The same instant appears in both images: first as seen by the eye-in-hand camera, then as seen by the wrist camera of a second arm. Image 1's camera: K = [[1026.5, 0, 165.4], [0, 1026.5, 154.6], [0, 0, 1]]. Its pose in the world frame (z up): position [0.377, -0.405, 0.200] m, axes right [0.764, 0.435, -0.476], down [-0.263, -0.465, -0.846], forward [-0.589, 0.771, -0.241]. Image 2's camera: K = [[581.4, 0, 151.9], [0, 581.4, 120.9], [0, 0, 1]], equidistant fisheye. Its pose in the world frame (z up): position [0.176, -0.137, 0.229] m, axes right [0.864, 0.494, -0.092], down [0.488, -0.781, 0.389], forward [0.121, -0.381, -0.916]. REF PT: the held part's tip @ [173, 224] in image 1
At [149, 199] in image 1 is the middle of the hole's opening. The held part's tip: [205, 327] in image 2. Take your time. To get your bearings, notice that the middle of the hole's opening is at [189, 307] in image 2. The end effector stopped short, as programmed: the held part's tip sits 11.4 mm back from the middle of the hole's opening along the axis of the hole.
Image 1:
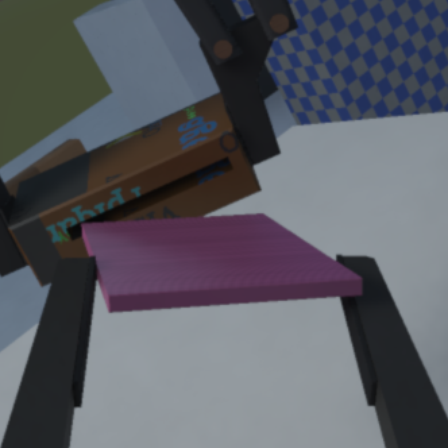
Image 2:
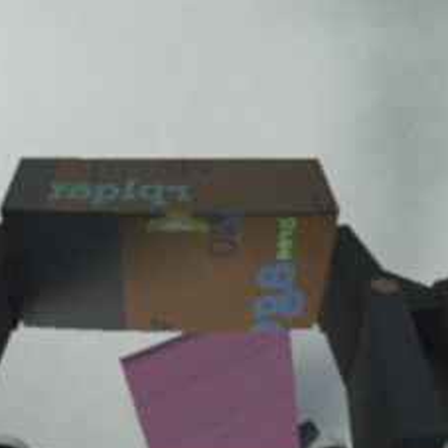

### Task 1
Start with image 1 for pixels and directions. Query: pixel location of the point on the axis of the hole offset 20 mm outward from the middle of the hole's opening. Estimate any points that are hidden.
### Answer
[151, 231]
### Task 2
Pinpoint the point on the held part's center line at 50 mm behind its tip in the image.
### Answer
[211, 266]
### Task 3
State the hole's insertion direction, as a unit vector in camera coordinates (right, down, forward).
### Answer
[-0.04, -0.33, 0.94]
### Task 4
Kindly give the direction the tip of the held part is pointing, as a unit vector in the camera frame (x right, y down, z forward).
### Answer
[-0.14, -0.10, 0.99]
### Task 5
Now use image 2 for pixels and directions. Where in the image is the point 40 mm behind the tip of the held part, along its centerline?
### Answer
[226, 434]
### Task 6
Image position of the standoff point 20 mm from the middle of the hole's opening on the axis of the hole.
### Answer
[186, 363]
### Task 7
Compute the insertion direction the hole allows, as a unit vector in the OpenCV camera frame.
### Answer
[-0.01, -0.89, -0.46]
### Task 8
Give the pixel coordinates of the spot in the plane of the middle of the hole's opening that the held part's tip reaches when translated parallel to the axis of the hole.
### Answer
[207, 294]
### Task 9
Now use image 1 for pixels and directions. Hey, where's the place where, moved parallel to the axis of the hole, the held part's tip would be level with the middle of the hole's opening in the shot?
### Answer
[171, 206]
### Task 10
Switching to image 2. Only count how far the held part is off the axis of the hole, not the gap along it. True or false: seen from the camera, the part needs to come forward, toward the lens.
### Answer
True
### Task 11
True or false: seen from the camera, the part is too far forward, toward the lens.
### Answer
False
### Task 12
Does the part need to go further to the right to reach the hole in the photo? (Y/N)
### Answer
N
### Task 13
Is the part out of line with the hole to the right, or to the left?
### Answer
right
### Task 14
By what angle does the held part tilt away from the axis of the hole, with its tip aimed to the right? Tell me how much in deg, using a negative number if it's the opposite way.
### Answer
-12
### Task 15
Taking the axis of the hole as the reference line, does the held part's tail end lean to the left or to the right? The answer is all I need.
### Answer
right
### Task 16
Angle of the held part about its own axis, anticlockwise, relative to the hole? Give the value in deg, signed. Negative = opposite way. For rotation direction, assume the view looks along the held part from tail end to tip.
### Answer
-24
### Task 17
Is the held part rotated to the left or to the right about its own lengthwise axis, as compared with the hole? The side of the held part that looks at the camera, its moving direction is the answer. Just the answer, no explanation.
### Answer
right
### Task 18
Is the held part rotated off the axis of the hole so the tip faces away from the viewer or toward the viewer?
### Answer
away
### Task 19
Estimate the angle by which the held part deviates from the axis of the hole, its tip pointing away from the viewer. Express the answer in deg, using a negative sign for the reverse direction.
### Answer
9
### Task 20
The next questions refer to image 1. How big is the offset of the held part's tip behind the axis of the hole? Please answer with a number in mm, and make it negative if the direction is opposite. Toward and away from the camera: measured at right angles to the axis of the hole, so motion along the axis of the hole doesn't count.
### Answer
2.6
